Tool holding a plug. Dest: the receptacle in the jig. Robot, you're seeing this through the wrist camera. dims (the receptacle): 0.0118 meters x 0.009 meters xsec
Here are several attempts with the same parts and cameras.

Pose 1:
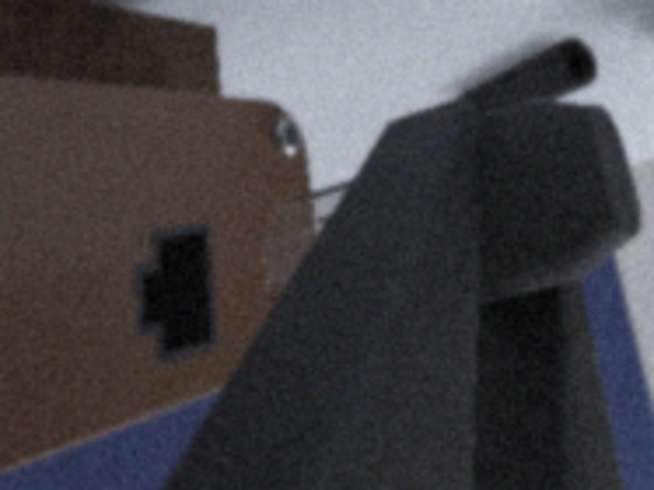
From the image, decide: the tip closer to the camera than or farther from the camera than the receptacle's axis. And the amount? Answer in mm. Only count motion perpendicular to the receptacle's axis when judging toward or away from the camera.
0.0 mm
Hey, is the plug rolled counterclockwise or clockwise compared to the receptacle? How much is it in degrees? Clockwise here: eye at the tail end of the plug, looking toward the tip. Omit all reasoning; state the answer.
0 degrees
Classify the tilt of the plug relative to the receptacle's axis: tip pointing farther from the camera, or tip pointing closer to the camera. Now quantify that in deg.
0 degrees
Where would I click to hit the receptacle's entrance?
(185, 289)
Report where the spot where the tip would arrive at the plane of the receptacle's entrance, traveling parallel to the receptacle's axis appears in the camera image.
(185, 289)

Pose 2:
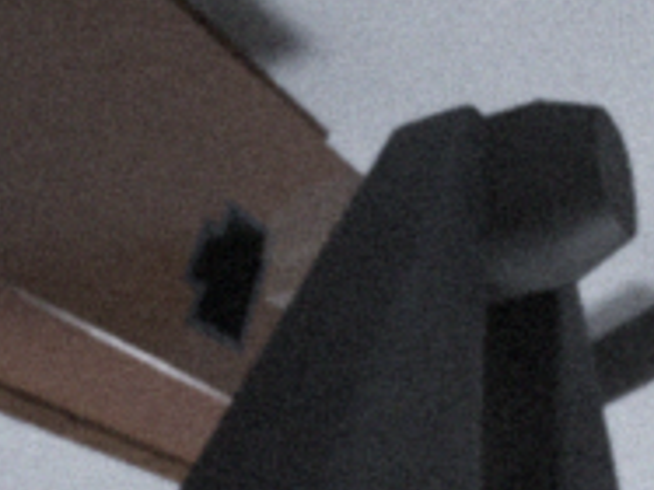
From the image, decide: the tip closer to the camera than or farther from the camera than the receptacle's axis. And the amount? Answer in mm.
0.0 mm
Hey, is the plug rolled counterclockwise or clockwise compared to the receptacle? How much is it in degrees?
0 degrees
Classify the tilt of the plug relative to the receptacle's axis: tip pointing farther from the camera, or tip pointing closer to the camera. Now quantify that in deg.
0 degrees
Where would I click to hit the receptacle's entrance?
(234, 274)
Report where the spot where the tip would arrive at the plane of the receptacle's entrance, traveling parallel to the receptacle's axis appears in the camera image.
(234, 274)

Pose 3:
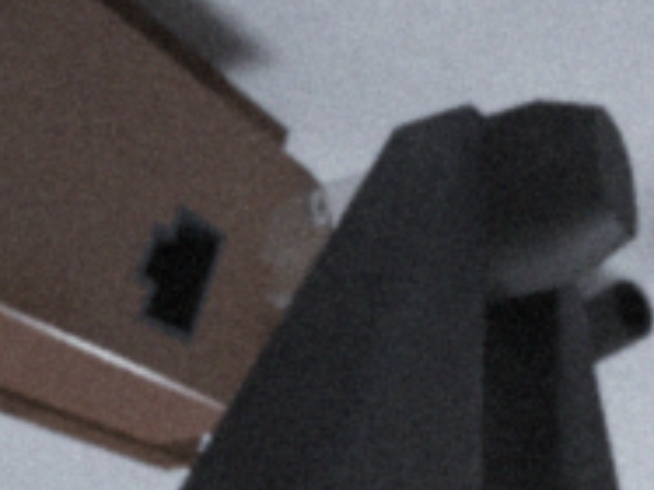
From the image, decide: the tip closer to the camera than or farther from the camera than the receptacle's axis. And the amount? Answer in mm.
Closer, 4.0 mm
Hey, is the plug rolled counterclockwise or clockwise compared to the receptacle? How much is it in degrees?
Clockwise, 2 degrees
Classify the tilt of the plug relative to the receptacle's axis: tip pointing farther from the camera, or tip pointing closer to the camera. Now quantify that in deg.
0 degrees
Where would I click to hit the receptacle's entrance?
(185, 273)
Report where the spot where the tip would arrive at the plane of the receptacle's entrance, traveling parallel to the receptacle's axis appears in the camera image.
(159, 295)

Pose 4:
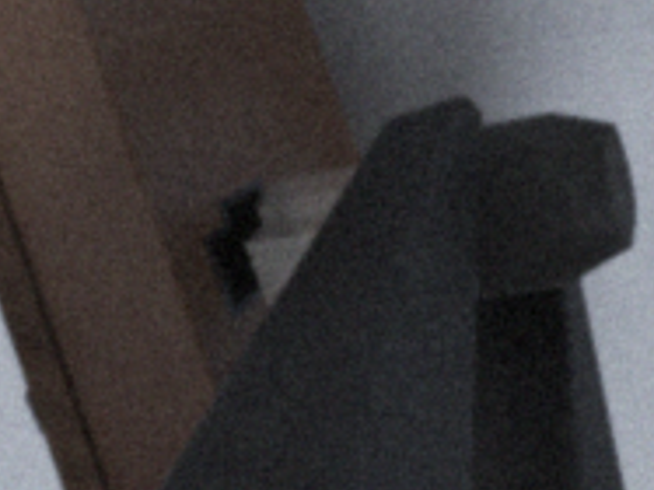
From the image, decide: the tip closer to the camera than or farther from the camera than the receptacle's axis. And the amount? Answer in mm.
0.0 mm
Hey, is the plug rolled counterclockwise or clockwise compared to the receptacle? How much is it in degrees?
Counterclockwise, 7 degrees
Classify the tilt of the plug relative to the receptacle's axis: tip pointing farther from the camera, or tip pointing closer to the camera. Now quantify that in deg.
Closer, 5 degrees
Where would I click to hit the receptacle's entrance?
(260, 246)
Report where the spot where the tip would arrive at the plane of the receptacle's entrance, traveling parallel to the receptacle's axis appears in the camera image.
(260, 247)
